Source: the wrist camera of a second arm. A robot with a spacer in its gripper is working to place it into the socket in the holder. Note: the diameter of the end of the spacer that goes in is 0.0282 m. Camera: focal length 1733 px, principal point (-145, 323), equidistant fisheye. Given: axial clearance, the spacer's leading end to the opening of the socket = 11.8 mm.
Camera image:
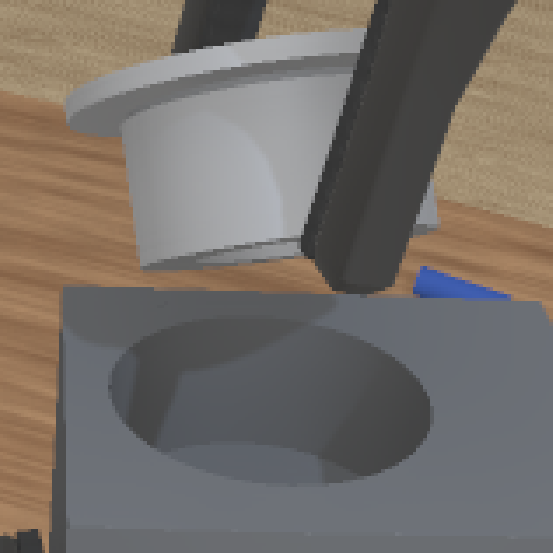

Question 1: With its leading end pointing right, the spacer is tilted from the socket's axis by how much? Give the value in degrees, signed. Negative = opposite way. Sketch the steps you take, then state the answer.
Leading end at (290, 248)
10 mm back along its center line: (274, 142)
If it were straight, that would be at (300, 149)
The difference has a component of 26.6 px left
At about 10.85 px/mm, that's 26.6 / 10.85 = 2.5 mm
Its tail end leans asin(2.5 / 10) = 14° that way, so its leading end points right
Answer: 14
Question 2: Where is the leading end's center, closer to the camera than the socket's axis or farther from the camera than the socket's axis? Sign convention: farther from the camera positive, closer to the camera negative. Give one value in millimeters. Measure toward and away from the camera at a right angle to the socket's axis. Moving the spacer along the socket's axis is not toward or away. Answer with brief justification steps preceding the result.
Leading end at (290, 248), socket at (271, 394)
Gap along the axis ≈ 11.8 mm
Pushed straight in, it lands at (277, 359)
Its miss has a component of 34.7 px farther from the camera
Scale that way ≈ 5.27 px/mm
Offset = 34.7 / 5.27 = 6.6 mm
Answer: 6.6
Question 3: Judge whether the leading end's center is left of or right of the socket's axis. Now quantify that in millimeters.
right, 0.2 mm
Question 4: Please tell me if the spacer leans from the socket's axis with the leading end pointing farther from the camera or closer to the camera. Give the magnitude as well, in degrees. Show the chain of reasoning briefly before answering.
If it were straight, the spacer would be seen about 65° from end-on
It's seen about 94° from end-on
Its tail end leans 94 - 65 = 29° farther from the camera, so its leading end points closer to the camera
Answer: closer, 29°
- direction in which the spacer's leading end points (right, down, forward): [0.12, 0.99, -0.06]
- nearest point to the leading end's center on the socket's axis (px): (284, 280)
